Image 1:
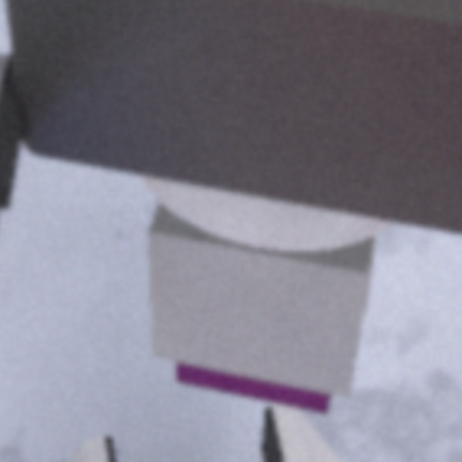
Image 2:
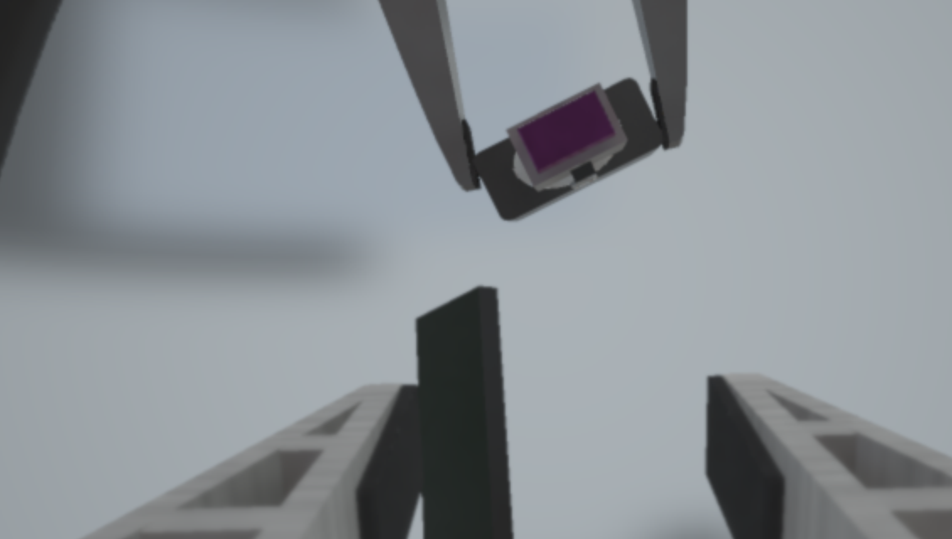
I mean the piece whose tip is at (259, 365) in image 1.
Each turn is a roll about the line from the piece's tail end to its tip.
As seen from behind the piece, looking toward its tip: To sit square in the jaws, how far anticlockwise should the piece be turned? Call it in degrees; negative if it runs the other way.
15
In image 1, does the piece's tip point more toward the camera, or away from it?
away
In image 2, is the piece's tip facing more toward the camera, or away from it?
toward
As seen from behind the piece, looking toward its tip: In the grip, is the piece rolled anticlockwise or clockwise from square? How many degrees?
clockwise, 15°
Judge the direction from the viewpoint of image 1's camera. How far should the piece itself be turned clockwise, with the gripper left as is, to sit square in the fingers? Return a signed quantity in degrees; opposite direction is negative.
-15
